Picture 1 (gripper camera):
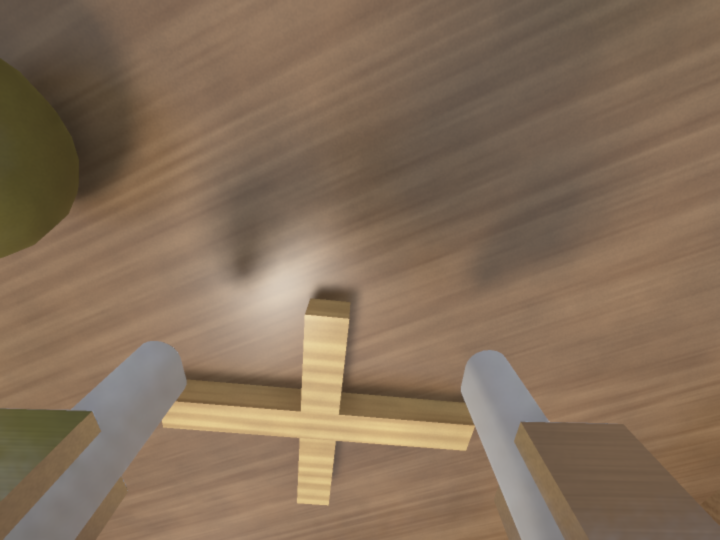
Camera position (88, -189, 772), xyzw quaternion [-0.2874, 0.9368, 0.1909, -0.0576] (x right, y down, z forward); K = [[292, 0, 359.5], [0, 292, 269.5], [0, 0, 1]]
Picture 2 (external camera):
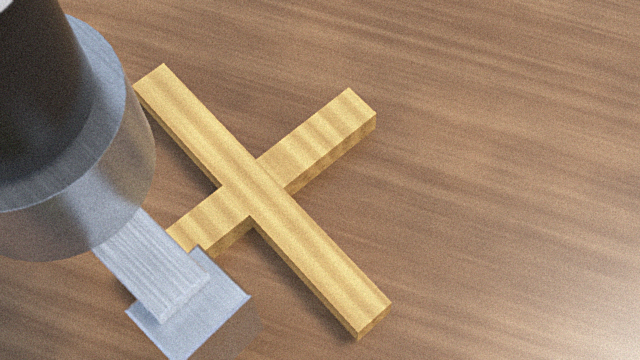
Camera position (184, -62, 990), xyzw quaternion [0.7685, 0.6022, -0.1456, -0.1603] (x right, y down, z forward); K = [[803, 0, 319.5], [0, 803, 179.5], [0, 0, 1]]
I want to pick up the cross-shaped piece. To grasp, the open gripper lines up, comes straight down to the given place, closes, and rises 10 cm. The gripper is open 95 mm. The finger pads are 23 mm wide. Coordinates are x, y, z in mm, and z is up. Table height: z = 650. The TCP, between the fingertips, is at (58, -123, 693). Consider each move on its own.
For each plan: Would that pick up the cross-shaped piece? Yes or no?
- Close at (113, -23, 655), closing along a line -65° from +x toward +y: No
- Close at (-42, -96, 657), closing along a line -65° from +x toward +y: Yes
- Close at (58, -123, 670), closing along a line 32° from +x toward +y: No
